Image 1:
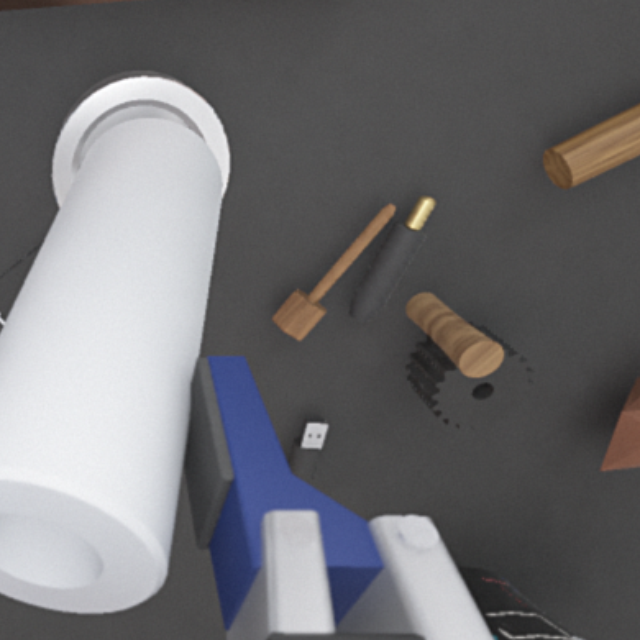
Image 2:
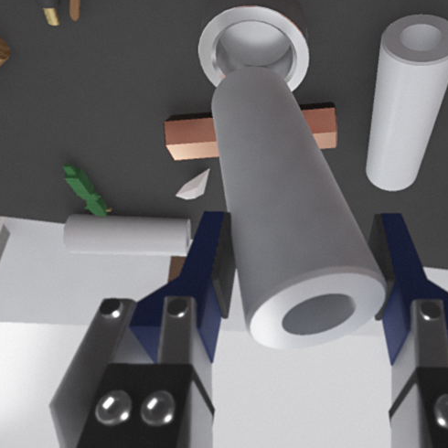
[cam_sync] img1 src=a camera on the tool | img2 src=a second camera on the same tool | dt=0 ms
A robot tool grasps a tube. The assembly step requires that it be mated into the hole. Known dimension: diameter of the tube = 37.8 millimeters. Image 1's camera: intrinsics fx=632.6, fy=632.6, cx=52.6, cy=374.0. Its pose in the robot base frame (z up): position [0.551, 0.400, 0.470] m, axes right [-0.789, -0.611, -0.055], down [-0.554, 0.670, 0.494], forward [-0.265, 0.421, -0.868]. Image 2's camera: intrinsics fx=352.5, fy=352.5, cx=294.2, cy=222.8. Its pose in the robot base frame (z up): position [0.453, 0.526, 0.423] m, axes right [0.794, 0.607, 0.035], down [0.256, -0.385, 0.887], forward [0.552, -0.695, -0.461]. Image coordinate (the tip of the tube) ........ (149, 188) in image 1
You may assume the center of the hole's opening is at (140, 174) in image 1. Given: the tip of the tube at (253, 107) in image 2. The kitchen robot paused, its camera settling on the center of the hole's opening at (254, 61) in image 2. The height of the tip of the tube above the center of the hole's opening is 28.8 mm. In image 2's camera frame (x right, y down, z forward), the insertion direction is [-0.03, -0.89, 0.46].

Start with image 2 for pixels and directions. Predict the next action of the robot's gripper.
Tilt the tube's tail end 10° left and 17° away from the camera, pivoting on its tip. Move the tube 2 mm toward the camera. Then push it straight in.
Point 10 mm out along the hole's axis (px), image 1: (142, 181)
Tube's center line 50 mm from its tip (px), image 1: (113, 305)
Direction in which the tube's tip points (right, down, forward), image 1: [0.25, -0.69, 0.68]
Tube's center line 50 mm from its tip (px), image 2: (274, 173)
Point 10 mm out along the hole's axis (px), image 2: (254, 75)
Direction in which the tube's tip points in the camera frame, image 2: [-0.23, -0.71, 0.67]
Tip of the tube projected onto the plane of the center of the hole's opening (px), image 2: (254, 65)
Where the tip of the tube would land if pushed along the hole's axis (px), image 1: (141, 166)
